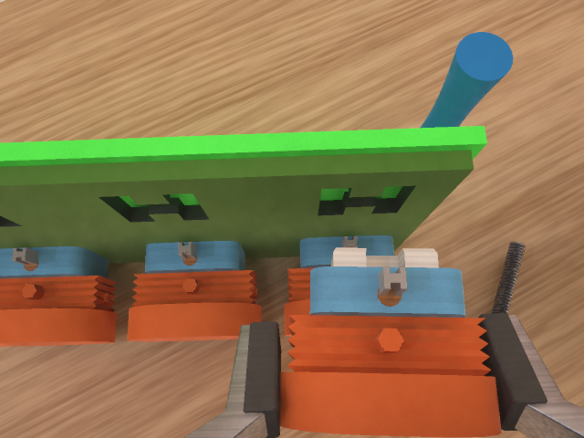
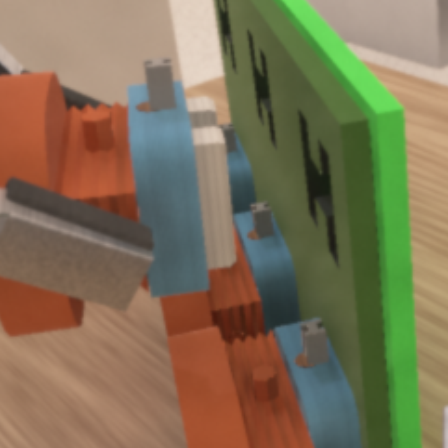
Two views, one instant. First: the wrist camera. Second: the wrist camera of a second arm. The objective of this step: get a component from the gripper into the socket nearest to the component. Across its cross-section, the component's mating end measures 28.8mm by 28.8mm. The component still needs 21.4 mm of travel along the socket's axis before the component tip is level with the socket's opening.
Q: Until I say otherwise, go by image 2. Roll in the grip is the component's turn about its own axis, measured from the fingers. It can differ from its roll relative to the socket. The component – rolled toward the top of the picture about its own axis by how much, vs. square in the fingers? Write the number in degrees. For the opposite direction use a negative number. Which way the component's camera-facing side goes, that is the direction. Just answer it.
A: 0
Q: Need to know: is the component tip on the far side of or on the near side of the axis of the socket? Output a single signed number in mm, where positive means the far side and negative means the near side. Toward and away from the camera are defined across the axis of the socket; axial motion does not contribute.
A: -5.3
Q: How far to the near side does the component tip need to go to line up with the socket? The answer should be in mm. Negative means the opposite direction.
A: -5.3
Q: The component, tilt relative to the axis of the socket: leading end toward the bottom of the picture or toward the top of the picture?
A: down
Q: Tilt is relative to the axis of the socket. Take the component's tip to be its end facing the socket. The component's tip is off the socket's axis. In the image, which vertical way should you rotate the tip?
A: Up
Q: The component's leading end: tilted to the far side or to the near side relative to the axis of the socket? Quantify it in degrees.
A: 1 degree to the near side
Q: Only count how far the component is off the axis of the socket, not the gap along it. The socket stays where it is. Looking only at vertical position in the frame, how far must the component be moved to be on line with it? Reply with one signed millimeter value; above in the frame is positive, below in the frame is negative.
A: -5.9 mm
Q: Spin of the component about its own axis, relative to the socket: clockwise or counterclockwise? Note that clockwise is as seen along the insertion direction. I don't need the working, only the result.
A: counterclockwise
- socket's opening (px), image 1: (362, 202)
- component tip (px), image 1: (377, 260)
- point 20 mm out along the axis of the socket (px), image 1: (367, 260)
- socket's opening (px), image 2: (318, 186)
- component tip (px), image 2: (224, 178)
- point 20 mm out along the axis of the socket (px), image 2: (233, 202)
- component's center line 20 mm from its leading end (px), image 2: (132, 188)
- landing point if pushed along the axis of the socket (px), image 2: (317, 160)
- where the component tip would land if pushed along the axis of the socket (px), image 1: (372, 194)
